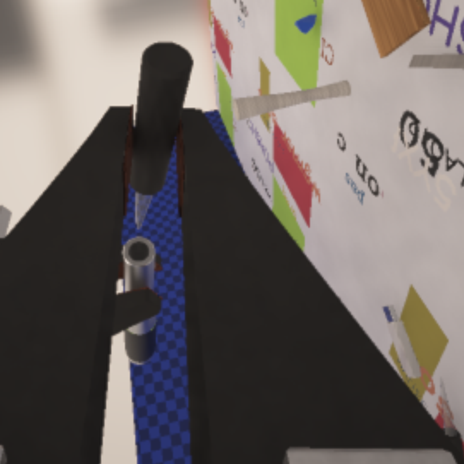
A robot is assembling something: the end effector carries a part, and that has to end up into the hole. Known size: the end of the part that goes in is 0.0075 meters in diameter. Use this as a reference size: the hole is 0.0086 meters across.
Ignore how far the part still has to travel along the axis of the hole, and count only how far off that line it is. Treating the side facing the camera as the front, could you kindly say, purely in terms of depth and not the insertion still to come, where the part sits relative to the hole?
Behind it
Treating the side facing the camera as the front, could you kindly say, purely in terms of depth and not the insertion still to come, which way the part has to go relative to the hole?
Toward the front
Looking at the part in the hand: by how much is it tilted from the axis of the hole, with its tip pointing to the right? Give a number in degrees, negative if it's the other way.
-4
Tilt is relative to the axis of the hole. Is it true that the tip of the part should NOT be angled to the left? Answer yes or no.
yes
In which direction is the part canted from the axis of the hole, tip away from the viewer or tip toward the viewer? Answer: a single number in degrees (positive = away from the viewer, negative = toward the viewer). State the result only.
7
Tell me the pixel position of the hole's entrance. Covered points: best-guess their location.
(138, 251)
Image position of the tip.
(138, 227)
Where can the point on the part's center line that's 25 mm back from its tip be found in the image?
(143, 198)
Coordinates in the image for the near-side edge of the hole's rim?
(139, 261)
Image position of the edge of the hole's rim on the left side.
(128, 251)
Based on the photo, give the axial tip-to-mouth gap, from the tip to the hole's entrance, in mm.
12
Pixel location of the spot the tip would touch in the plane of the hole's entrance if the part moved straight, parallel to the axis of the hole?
(138, 242)
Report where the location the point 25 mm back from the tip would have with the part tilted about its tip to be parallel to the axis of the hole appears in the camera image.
(138, 190)
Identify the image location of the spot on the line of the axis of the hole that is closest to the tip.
(138, 236)
